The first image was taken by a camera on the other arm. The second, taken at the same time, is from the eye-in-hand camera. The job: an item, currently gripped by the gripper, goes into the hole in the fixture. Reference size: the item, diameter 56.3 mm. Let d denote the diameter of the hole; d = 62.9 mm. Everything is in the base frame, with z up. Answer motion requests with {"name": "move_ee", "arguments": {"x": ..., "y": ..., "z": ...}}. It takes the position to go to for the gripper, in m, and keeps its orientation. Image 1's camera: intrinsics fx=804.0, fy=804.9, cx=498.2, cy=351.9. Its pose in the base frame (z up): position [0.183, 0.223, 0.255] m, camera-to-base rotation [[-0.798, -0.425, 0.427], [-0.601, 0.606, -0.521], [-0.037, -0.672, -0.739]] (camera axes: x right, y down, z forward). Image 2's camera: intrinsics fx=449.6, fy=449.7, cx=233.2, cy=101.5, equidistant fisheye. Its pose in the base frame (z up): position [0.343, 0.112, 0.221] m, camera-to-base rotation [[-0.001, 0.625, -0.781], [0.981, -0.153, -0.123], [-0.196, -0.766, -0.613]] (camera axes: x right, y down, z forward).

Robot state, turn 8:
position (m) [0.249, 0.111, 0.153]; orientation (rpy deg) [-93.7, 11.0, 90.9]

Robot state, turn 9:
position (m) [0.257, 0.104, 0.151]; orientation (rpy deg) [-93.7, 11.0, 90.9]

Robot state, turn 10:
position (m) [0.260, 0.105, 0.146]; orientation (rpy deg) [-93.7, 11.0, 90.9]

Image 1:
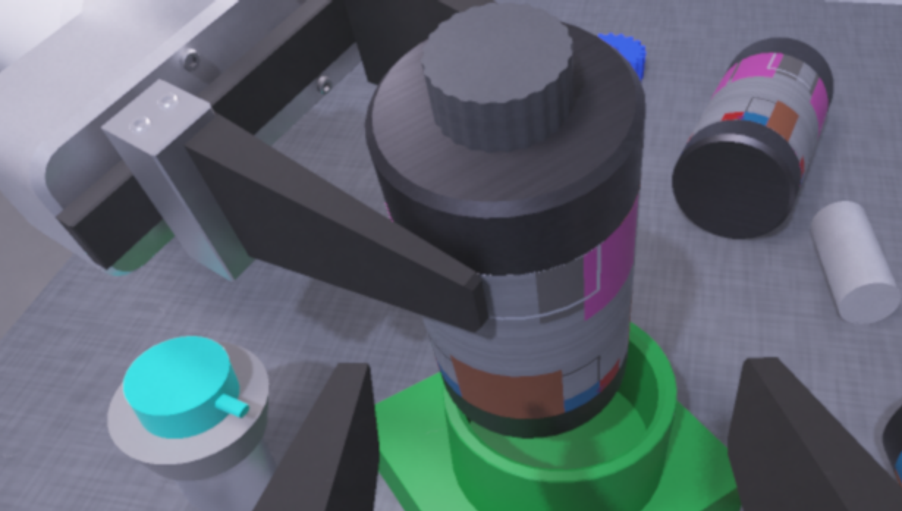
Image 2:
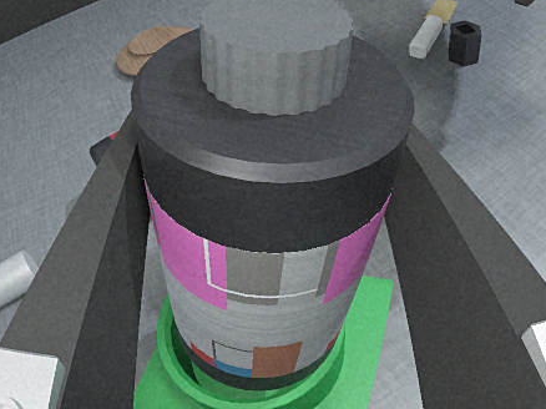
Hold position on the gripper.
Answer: {"name": "move_ee", "arguments": {"x": 0.260, "y": 0.105, "z": 0.146}}

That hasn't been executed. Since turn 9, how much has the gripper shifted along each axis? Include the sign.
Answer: [0.003, 0.001, -0.005]

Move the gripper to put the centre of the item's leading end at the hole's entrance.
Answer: {"name": "move_ee", "arguments": {"x": 0.254, "y": 0.099, "z": 0.132}}
